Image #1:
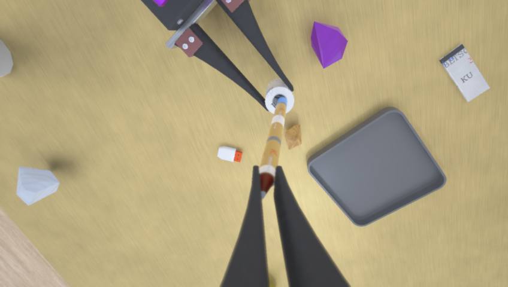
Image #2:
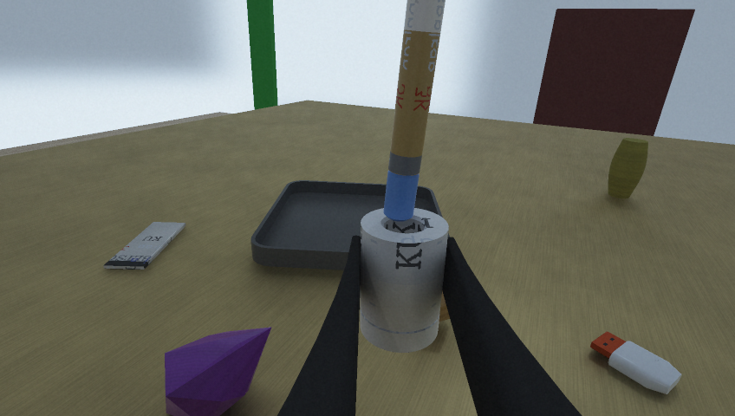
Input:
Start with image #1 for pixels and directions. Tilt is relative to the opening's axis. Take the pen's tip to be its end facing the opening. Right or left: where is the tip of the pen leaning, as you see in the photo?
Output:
right
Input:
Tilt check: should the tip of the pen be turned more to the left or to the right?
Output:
left
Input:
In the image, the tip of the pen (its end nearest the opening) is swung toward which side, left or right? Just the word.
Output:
right
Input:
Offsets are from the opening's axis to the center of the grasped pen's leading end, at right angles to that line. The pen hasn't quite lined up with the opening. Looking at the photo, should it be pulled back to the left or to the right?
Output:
It should be pulled back to the left.
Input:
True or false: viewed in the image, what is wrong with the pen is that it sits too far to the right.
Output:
True
